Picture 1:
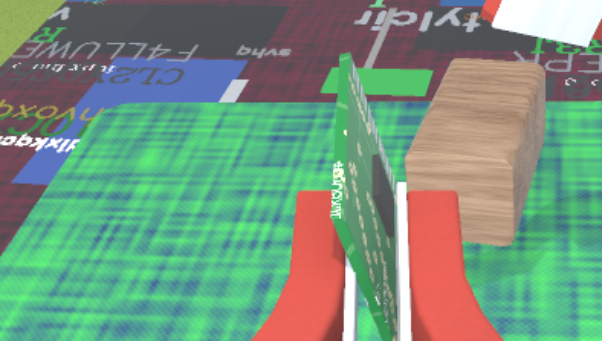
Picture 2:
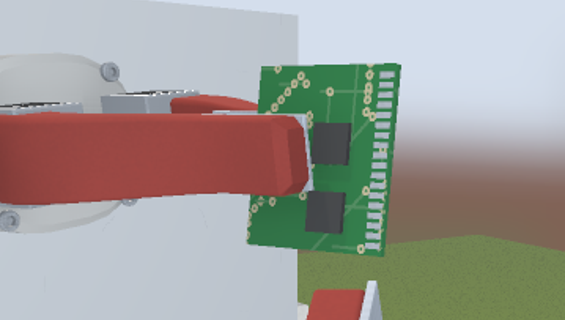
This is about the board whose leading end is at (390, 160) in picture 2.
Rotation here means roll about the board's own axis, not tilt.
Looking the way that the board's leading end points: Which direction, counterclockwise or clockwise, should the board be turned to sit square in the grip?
clockwise
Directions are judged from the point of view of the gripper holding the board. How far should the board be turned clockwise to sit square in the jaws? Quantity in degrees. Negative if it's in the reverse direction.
16
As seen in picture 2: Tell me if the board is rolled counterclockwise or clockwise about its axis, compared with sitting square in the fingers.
clockwise
